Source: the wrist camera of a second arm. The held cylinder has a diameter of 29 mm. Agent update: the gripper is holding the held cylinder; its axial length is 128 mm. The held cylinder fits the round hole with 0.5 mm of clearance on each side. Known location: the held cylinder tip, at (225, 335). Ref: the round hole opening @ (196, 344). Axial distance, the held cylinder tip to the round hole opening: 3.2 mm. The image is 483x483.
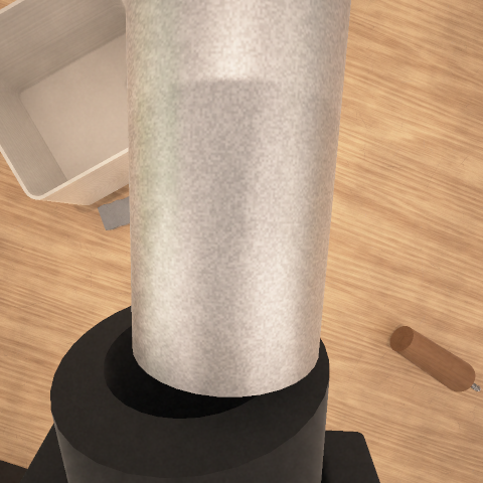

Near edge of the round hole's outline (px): (194, 417)
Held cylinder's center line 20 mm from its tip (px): (230, 212)
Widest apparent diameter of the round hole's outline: 182 px
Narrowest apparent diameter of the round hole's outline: 112 px
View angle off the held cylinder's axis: 63°
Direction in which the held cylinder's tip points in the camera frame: [-0.03, 0.99, 0.16]
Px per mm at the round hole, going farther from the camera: 3.5
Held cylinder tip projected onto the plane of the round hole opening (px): (226, 352)
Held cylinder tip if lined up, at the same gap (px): (195, 328)
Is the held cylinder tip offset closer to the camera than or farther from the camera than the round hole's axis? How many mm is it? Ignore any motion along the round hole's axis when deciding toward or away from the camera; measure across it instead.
2.7 mm closer
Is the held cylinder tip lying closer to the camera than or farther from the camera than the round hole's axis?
Closer
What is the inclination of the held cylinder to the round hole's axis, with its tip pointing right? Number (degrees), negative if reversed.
-4
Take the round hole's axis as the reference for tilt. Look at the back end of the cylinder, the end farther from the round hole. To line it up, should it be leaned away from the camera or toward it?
Toward it
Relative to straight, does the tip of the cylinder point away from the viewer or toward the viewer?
toward
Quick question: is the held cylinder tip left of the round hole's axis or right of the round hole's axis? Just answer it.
Right
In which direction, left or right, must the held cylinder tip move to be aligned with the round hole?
Left
